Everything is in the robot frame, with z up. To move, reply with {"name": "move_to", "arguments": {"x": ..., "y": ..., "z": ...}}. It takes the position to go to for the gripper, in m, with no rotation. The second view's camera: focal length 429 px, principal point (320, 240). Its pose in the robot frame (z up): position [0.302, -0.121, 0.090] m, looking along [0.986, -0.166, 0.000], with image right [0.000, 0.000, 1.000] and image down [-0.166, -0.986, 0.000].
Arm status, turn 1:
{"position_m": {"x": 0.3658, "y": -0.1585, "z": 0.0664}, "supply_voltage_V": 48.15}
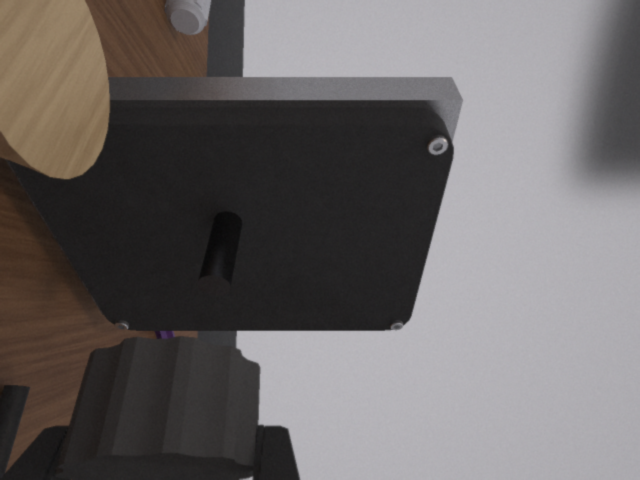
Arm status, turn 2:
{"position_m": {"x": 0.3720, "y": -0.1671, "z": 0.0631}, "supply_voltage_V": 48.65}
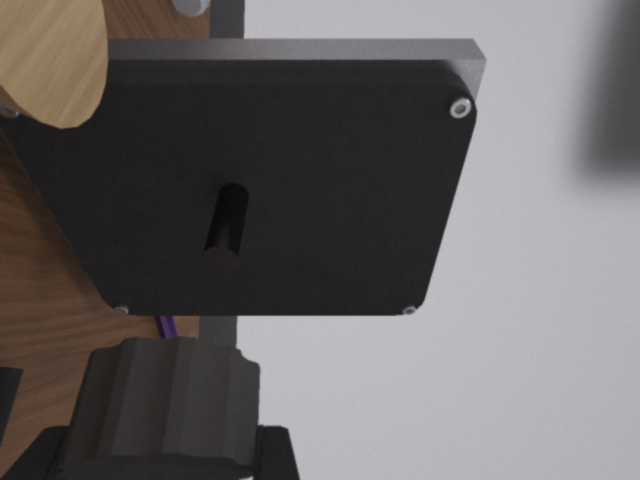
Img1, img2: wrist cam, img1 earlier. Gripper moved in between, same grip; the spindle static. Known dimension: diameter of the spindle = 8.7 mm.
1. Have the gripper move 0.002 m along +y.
{"name": "move_to", "arguments": {"x": 0.3720, "y": -0.1651, "z": 0.0631}}
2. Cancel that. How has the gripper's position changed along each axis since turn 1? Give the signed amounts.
{"x": 0.0062, "y": -0.0086, "z": -0.0033}
